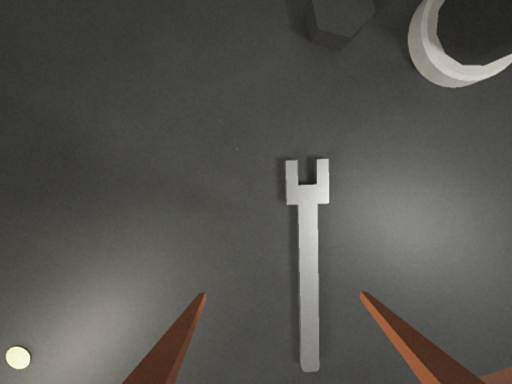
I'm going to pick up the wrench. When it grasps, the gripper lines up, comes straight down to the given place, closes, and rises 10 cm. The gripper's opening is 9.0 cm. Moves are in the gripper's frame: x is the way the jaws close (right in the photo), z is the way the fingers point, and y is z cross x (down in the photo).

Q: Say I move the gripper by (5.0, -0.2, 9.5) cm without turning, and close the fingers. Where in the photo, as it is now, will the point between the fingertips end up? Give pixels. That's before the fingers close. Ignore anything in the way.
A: (323, 240)

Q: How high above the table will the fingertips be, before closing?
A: 0.4 cm

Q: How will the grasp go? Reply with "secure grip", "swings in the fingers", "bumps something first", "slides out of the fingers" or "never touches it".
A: secure grip
